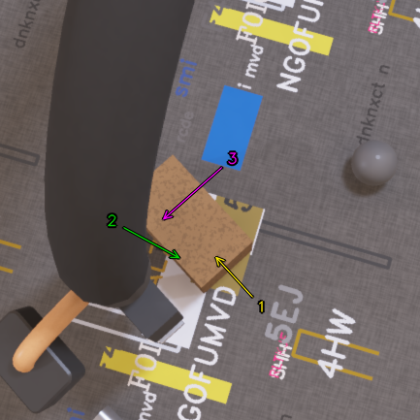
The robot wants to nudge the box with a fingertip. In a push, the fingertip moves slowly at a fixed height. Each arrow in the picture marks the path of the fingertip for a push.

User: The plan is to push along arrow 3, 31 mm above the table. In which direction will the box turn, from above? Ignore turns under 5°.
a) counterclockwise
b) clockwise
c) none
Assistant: a
